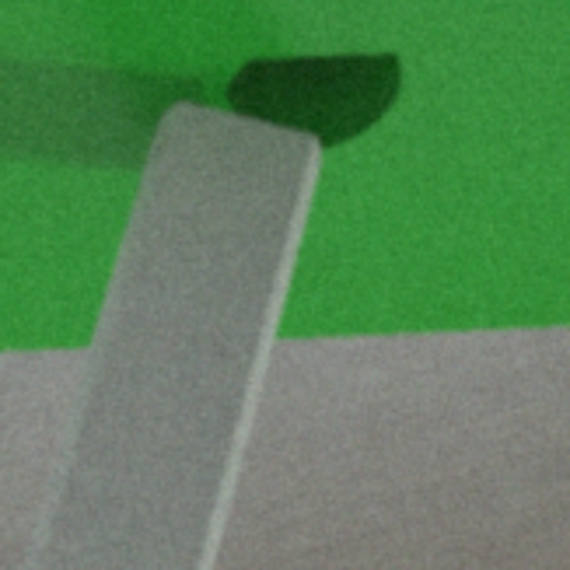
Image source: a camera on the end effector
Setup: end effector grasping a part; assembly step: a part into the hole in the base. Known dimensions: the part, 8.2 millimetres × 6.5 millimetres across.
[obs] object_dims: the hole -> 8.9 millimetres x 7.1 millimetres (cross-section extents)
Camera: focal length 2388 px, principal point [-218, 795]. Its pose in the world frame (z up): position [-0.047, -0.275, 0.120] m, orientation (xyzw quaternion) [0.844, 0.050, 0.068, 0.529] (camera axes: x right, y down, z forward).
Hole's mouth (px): [311, 94]
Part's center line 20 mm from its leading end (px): [143, 476]
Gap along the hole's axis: 2 mm
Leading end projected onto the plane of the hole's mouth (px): [232, 125]
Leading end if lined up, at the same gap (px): [316, 119]
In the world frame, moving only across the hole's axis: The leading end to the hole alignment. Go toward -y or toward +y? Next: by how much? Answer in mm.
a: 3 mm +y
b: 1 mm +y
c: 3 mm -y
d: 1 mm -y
a
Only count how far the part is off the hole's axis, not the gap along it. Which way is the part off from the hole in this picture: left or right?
left
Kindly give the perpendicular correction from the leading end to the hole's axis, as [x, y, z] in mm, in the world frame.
[3.2, 2.5, 0.0]
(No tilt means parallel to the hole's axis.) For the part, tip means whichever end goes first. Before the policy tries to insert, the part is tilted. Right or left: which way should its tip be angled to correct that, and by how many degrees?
Left, 20 degrees
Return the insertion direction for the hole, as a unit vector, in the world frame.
[0.00, 0.00, -1.00]
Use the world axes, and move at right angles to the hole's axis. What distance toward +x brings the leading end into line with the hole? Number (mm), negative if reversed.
3
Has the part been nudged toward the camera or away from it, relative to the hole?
Away from it
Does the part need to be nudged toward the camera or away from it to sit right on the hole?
Toward it
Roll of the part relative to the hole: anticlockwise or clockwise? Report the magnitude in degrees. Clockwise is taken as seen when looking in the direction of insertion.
Clockwise, 1°
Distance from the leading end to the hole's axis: 4 mm
